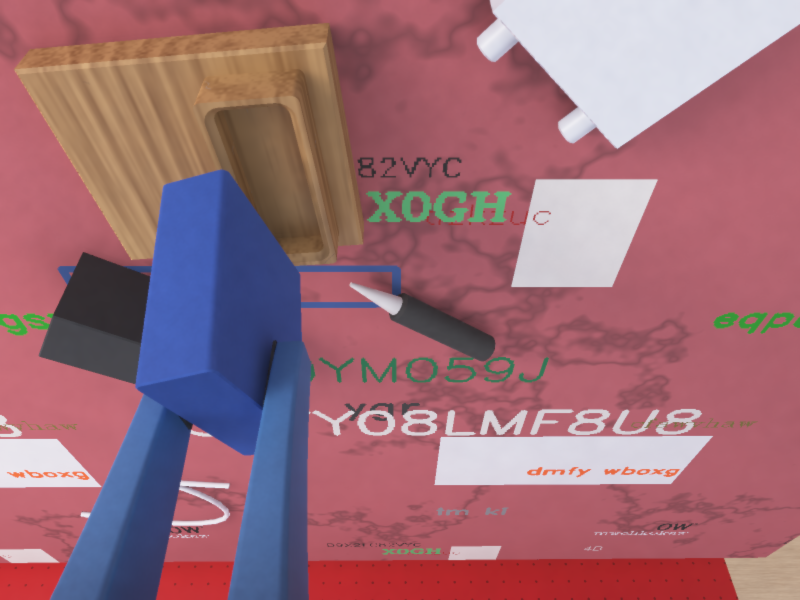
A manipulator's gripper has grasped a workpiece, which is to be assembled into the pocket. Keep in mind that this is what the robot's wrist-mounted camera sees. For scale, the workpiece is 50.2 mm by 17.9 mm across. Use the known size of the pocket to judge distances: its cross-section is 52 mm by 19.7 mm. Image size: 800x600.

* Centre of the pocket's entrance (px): [273, 194]
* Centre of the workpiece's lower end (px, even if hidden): [239, 235]
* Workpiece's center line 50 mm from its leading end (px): [232, 399]
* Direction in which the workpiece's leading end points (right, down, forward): [-0.11, -0.84, 0.53]
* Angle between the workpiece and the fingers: 10°
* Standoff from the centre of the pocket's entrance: 8.8 mm
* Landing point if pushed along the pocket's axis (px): [244, 214]
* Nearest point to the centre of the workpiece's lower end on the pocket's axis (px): [269, 214]
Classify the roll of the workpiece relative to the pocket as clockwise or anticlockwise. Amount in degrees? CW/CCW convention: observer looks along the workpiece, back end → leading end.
Anticlockwise, 9°
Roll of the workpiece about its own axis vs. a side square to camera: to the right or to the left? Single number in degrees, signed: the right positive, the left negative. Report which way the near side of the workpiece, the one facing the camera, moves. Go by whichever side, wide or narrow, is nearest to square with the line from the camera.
-28
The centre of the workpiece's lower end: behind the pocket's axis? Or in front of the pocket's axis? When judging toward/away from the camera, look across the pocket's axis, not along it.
Behind
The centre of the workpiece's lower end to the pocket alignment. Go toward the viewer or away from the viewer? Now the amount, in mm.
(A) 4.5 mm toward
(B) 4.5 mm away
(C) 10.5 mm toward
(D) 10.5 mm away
C
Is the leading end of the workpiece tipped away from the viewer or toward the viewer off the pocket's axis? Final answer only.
Toward
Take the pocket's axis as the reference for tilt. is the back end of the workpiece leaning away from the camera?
yes
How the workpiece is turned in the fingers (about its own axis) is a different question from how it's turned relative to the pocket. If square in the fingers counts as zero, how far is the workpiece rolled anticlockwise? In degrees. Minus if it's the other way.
9
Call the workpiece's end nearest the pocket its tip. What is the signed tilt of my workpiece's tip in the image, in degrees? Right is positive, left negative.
-8°
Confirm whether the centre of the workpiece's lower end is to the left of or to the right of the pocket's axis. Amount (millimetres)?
Left, 6.7 mm
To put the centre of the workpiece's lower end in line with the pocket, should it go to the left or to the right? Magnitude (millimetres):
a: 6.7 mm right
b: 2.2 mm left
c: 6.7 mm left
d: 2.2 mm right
a
